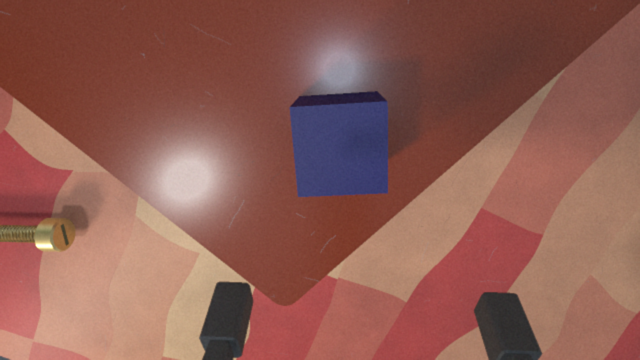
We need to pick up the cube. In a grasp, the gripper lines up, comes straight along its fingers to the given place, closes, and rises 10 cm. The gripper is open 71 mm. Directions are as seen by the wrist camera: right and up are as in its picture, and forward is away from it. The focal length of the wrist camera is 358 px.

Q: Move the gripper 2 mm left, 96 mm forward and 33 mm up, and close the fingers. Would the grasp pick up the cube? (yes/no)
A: no

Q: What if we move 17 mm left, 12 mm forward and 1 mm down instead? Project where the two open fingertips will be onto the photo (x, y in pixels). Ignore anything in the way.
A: (209, 284) and (411, 292)

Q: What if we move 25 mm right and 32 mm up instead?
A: (331, 191) and (558, 197)
